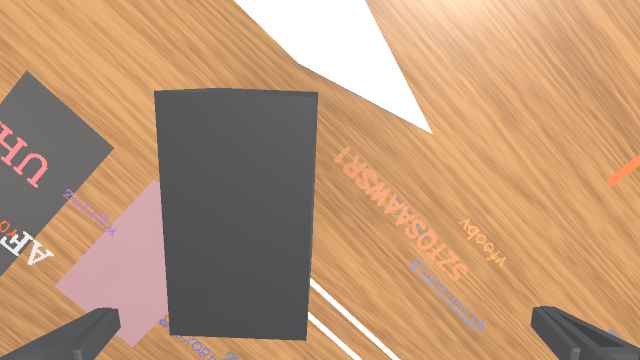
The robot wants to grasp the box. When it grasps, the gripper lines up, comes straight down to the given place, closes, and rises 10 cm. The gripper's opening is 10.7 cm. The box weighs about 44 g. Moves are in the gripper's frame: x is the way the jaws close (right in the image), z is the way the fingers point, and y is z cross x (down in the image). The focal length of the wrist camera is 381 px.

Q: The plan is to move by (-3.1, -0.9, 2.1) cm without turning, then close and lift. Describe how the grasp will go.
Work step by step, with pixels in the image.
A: Open fingertips: (54, 250) and (398, 248)
Their height above the table: 5.0 cm
Way in: clear.
The fingers overlap it by 1.0 cm from their tips.
Width at the pads: 4.1 cm
Once gripped, the pads press on it about 5° from head-on.
Weight: about 44 g
Center of mass: (255, 194), 1.2 cm horizontally from the middle of where it's gripped
The pads can hold that.
Answer: It's held firmly, and lifts cleanly.
